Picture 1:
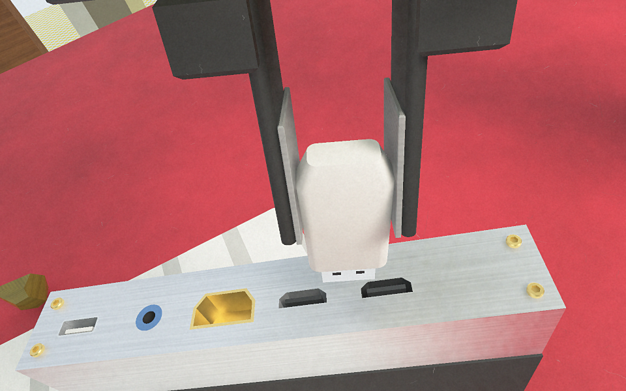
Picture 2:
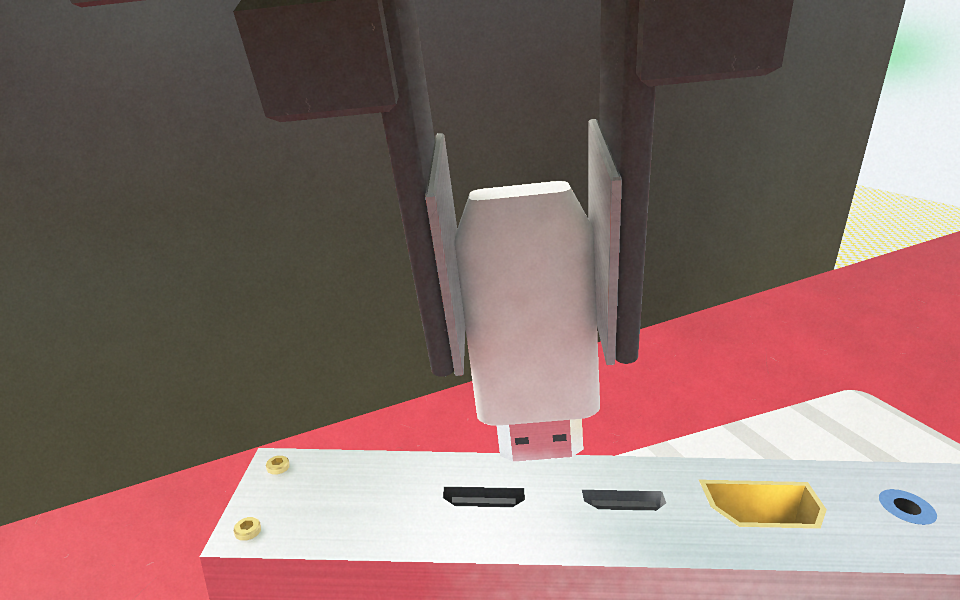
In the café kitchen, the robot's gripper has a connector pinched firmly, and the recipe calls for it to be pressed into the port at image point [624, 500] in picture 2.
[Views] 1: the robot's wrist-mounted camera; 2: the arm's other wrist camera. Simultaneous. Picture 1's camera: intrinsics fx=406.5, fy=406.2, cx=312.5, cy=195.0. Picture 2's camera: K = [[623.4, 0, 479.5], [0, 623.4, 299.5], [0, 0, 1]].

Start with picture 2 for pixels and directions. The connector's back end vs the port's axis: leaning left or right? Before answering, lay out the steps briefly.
Tip at (541, 452)
30 mm back along its center line: (527, 289)
If it were straight, that would be at (552, 289)
The difference has a component of 24.9 px left
At about 6.68 px/mm, that's 24.9 / 6.68 = 3.7 mm
Its back end leans asin(3.7 / 30) = 7° that way, so its tip points right
So: left

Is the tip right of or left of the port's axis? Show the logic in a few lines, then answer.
Tip at (541, 452), port at (624, 500)
Gap along the axis ≈ 9.9 mm
Pushed straight in, it lands at (538, 498)
Its miss has a component of 86.1 px left
Scale that way ≈ 5.81 px/mm
Offset = 86.1 / 5.81 = 14.8 mm
So: left
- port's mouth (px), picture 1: (302, 297)
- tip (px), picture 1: (348, 273)
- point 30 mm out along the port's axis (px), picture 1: (274, 239)
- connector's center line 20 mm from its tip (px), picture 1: (346, 230)
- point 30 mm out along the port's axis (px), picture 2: (645, 349)
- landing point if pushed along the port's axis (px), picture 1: (353, 291)
